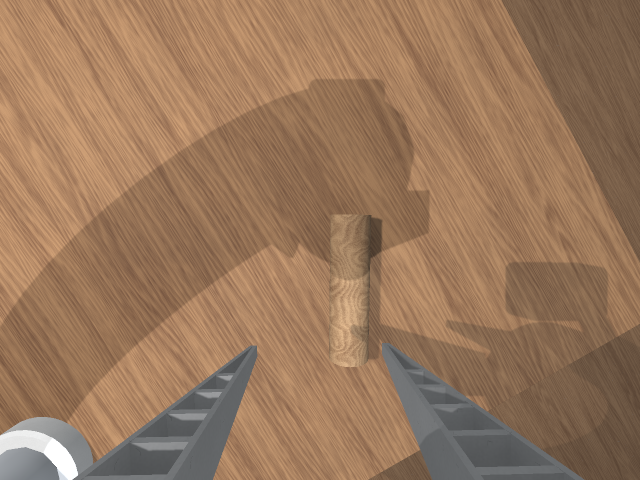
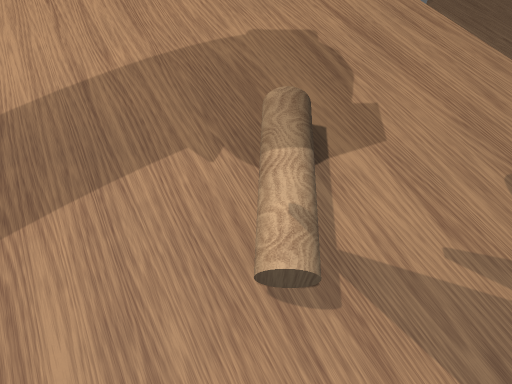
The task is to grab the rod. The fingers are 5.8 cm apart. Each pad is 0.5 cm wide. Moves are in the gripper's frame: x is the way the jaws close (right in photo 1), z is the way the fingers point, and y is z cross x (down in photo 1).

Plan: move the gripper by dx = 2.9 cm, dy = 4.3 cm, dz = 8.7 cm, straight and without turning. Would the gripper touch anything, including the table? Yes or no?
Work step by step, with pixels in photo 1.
Path of the gripper's tip: (319, 349) to (356, 353)
Height above the table: 13.0 cm to 4.3 cm
Nothing is in the way.
Answer: No
